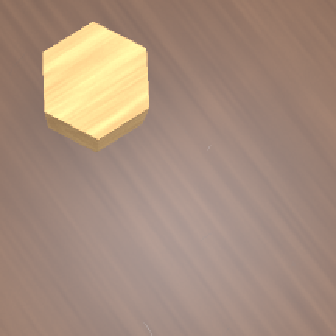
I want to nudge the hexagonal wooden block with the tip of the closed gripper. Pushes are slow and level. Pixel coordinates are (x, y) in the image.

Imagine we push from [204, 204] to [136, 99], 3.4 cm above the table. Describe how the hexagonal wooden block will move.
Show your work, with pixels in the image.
In the image, it goes mostly up.
The center of mass is at [94, 90]. Projected to the push's height, it's at [95, 83].
The push's line passes right of the center of mass.
Pushing up, right of the center of mass, turns it counterclockwise.
Answer: It slides, and turns counterclockwise by about 15° (seen from above).
